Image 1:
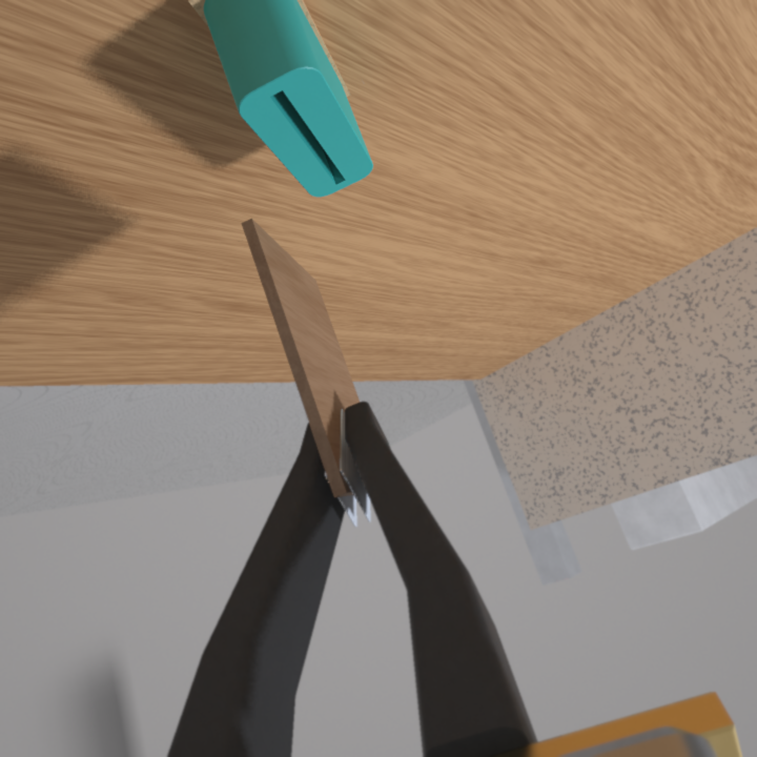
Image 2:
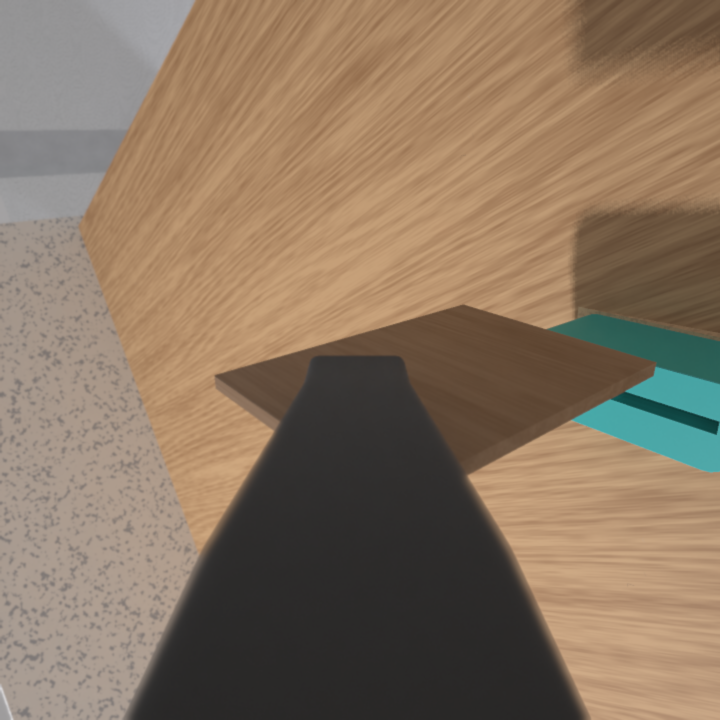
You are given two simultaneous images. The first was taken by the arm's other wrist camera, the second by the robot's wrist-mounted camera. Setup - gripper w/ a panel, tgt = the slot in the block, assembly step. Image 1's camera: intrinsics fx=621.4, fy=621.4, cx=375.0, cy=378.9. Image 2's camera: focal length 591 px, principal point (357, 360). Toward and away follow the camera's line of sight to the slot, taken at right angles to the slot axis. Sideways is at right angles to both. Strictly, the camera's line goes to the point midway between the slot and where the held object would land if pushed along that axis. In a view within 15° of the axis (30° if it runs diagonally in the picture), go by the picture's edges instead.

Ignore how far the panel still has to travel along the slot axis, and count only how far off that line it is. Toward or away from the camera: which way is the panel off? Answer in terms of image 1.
Away from the camera
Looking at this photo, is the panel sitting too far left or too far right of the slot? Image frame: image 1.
It's sitting too far left.
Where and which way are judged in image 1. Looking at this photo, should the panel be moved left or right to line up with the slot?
It should be moved right.
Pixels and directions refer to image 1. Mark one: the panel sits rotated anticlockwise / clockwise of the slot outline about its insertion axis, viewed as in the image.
clockwise
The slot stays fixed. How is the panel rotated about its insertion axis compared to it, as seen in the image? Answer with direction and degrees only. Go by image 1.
clockwise 2 degrees
